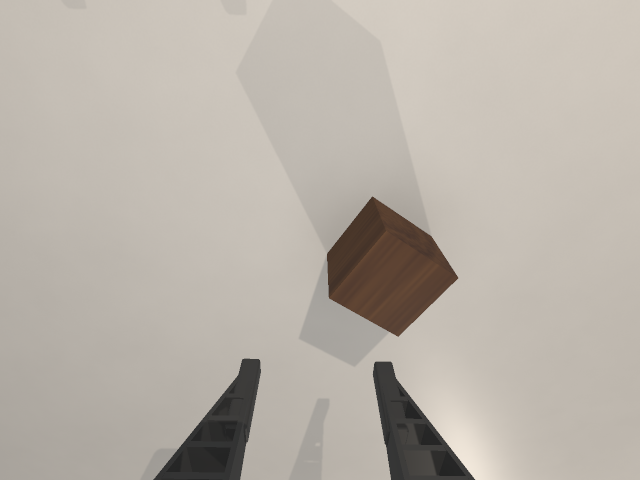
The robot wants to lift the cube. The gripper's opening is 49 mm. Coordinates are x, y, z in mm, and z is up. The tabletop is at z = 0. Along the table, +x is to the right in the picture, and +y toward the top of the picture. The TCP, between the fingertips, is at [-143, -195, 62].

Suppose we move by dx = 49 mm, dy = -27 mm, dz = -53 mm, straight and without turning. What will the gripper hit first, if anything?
Nothing

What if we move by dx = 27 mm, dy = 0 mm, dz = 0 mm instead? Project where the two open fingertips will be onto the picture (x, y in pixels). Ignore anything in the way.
[322, 365] and [434, 367]

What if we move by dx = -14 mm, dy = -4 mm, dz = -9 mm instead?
[234, 356] and [340, 359]

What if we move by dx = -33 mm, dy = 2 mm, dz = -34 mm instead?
[206, 311] and [300, 313]

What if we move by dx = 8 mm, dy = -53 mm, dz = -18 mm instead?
[287, 411] and [375, 412]

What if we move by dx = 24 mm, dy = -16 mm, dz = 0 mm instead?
[316, 390] and [423, 392]

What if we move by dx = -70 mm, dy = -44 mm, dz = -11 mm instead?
[135, 410] and [230, 412]
